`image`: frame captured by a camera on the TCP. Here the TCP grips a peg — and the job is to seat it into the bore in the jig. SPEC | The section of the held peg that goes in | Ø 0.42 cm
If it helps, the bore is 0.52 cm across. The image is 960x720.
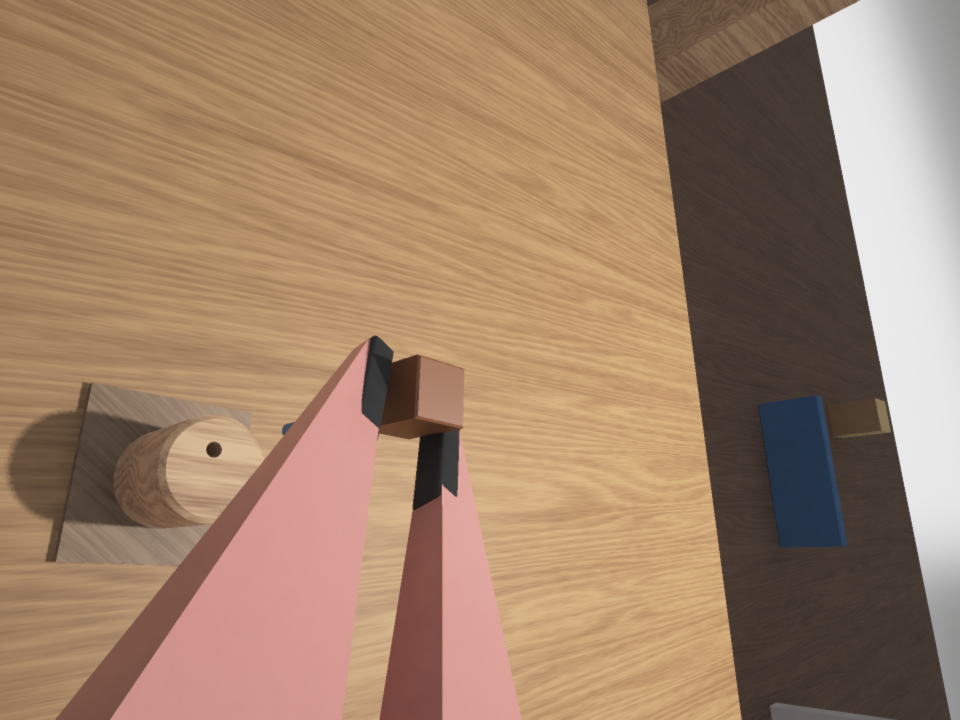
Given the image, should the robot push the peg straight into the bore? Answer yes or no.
Yes. It's lined up and straight, so guide it straight in.

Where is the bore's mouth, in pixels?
(214, 449)

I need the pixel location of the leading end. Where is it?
(288, 431)

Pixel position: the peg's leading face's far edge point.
(295, 429)

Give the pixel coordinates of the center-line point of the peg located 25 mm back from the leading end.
(339, 418)

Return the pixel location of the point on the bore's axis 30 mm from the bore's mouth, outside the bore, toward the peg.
(259, 438)

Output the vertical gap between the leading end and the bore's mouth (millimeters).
46.7

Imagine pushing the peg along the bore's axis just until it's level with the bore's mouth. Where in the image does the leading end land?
(213, 449)

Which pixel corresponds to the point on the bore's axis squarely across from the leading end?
(288, 431)
